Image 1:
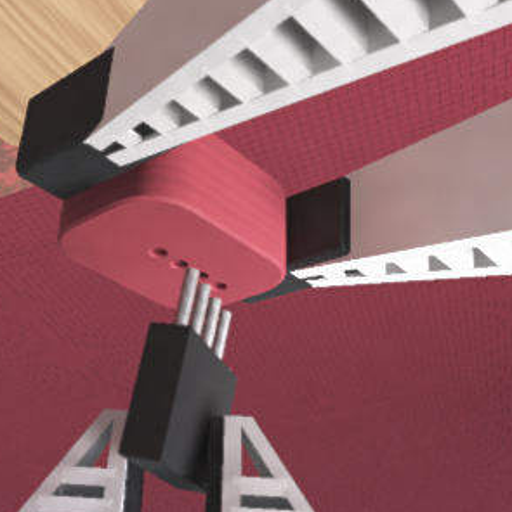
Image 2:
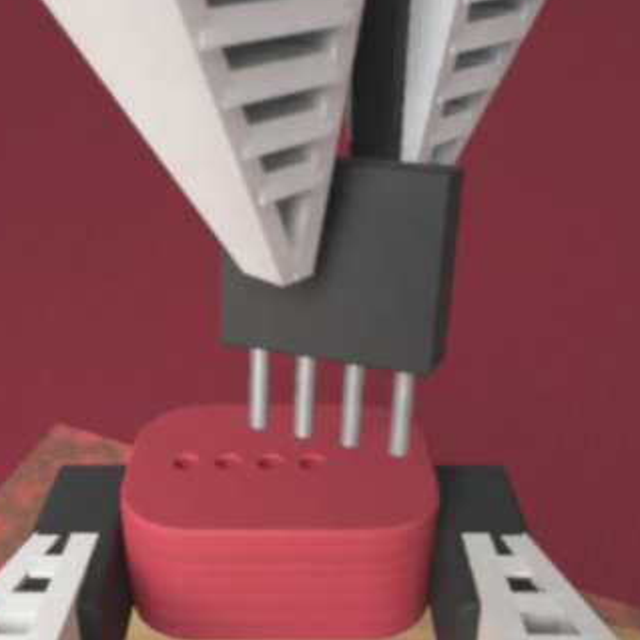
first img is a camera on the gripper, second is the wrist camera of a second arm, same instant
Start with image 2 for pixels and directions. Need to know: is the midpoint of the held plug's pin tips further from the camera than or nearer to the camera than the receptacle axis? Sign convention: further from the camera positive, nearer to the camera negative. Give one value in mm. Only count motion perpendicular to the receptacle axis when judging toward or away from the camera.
-12.9

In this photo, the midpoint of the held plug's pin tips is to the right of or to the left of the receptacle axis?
right

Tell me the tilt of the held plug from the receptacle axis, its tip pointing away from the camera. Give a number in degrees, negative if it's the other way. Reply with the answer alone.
-10

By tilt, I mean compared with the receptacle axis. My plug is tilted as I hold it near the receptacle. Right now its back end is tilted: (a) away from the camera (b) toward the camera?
a

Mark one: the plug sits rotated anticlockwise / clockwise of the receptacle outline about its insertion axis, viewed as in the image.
clockwise

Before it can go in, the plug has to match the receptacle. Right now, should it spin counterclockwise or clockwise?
counterclockwise
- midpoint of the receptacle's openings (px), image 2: [249, 461]
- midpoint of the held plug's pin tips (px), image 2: [326, 437]
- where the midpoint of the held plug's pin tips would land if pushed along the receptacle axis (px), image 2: [324, 528]
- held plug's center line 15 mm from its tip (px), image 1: [188, 389]
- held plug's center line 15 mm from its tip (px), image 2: [334, 293]
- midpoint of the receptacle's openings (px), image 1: [189, 270]
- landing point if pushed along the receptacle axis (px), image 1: [212, 225]
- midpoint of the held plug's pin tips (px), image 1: [209, 293]

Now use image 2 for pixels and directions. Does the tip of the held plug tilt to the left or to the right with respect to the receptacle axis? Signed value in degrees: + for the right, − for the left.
-3

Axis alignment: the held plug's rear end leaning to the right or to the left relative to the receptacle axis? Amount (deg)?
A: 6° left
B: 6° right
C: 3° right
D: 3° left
C
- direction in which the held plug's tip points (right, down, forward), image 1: [0.23, -0.92, 0.33]
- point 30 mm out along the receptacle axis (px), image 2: [241, 221]

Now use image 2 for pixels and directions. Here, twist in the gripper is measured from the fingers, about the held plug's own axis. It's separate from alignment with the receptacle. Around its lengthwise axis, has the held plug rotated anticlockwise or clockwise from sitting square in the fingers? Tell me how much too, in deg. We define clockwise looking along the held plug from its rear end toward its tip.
19° anticlockwise

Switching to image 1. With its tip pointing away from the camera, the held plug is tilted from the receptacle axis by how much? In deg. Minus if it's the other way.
-5

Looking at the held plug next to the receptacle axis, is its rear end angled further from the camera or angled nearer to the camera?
further

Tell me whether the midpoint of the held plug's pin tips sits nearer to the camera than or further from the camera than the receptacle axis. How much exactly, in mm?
15.1 mm nearer

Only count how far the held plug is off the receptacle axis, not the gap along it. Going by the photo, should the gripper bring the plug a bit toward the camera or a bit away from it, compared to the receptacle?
A bit away from the camera, 15.1 mm.
